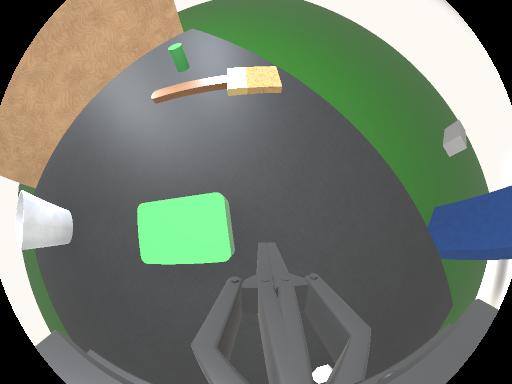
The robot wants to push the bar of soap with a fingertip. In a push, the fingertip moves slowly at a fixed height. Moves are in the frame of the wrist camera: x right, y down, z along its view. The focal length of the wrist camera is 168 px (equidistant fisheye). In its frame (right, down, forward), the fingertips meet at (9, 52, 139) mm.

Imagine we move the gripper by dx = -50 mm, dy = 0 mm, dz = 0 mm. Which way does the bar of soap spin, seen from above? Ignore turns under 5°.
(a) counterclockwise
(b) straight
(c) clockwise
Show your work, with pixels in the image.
The push goes from (266, 252) to (210, 250).
In the image, it goes mostly left.
The center of mass is at (183, 231).
The push's line passes below the center of mass.
Pushing left, below the center of mass, turns it clockwise.
Answer: c
